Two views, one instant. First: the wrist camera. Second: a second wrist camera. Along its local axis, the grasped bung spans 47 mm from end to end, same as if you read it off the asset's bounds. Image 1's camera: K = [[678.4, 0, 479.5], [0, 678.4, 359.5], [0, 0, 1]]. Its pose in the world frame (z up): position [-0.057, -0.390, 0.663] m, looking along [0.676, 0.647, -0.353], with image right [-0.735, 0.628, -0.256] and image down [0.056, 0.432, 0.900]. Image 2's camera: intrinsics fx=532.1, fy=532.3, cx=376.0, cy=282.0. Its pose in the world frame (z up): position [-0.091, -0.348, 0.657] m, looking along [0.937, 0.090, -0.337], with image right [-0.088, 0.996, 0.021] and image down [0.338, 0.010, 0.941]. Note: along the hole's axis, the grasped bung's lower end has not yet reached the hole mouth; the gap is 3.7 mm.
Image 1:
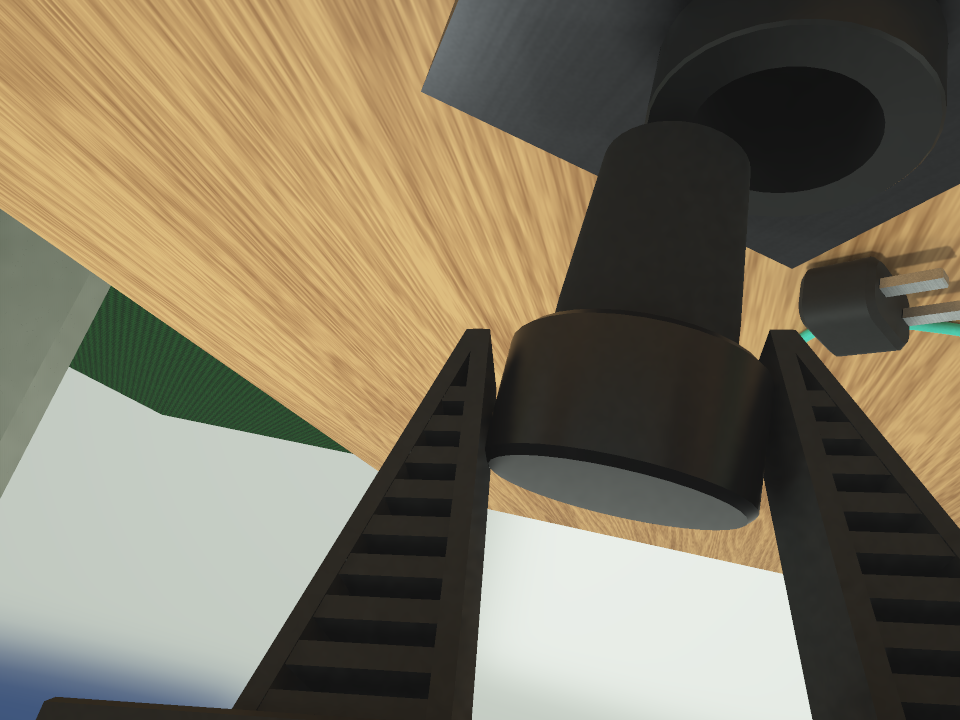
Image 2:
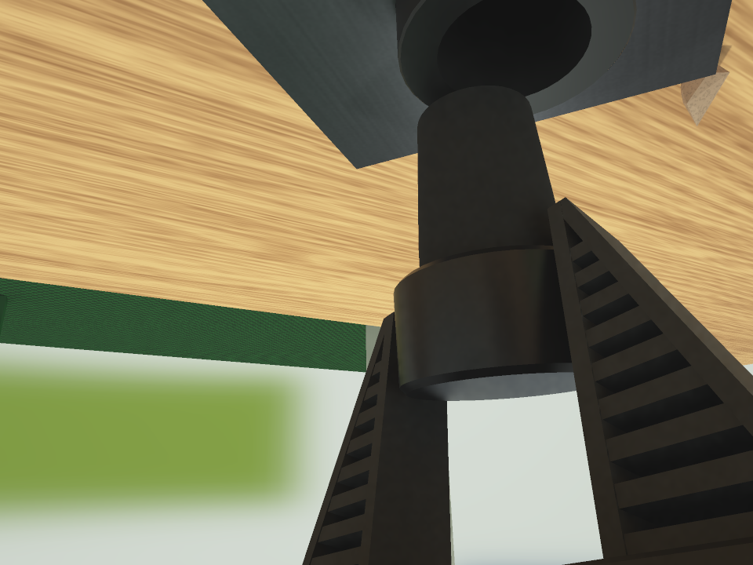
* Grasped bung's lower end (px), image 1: [674, 170]
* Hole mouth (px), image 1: [781, 136]
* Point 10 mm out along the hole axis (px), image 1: [774, 198]
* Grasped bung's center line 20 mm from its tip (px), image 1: [650, 296]
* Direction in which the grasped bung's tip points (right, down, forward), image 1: [0.25, -0.91, 0.32]
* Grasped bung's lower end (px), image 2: [473, 123]
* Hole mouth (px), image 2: [512, 51]
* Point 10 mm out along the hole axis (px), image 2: [519, 104]
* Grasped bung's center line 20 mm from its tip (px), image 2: [486, 226]
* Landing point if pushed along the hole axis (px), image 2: [471, 105]
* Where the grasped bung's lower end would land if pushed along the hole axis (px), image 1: [678, 149]
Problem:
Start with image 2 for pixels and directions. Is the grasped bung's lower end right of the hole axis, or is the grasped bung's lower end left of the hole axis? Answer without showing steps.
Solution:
Left
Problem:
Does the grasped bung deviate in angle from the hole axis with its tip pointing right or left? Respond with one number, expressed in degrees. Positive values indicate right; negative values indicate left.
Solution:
-1.3
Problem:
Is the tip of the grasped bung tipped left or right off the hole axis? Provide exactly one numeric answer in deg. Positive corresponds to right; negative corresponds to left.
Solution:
-1.3
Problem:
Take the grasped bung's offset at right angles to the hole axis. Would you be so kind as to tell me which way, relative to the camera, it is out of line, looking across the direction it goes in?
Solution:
Away from the camera
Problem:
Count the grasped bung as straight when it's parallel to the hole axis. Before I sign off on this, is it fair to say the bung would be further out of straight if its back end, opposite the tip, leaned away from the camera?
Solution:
Yes
